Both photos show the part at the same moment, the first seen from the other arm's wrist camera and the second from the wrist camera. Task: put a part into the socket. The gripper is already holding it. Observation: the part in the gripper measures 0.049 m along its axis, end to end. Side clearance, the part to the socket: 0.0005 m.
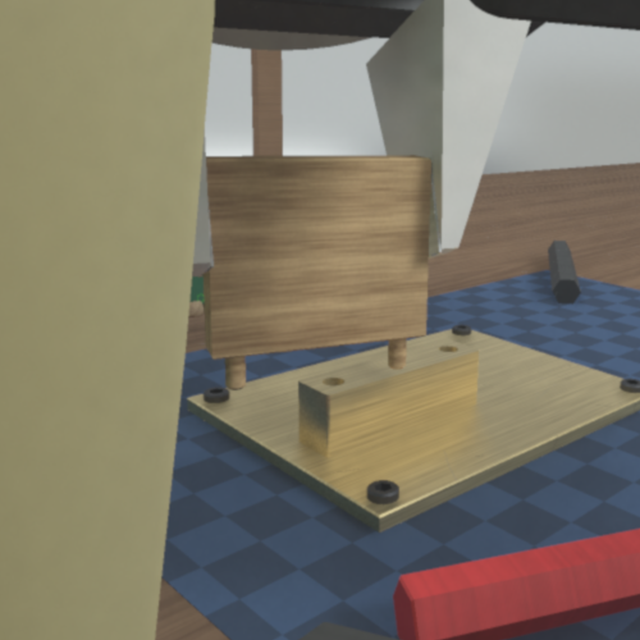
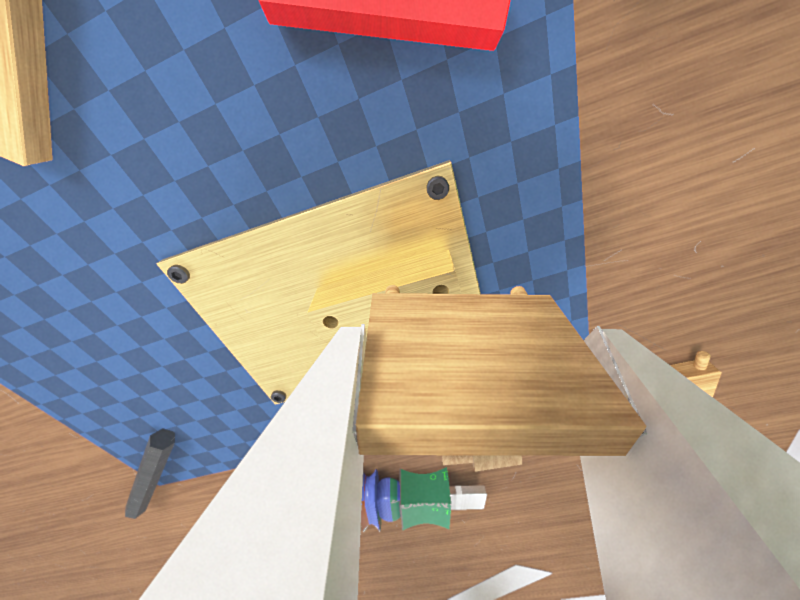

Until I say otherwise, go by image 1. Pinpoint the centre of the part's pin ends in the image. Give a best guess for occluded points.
x=319, y=376
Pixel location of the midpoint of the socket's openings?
x=394, y=364
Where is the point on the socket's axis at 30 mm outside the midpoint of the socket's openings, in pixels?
x=397, y=243
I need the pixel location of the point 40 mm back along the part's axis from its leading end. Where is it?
x=319, y=198
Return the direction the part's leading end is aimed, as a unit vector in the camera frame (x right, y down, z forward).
[-0.03, 0.97, 0.23]
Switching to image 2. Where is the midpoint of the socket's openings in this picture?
x=383, y=307
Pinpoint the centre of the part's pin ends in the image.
x=454, y=290
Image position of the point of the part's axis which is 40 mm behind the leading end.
x=485, y=400
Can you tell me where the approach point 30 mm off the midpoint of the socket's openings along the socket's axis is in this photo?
x=379, y=379
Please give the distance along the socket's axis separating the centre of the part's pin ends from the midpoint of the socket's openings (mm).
2.3 mm
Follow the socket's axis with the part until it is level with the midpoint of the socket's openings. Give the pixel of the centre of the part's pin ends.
x=453, y=286
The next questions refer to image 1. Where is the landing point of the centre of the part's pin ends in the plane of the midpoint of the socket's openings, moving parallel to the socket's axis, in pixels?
x=319, y=386
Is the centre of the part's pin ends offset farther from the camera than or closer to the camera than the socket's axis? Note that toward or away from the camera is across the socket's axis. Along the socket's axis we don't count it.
Closer
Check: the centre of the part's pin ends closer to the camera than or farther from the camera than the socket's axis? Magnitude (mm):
Closer, 14.8 mm
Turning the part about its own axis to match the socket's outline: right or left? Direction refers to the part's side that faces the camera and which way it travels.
Right
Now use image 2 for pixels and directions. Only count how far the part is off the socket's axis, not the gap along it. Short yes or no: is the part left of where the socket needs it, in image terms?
No
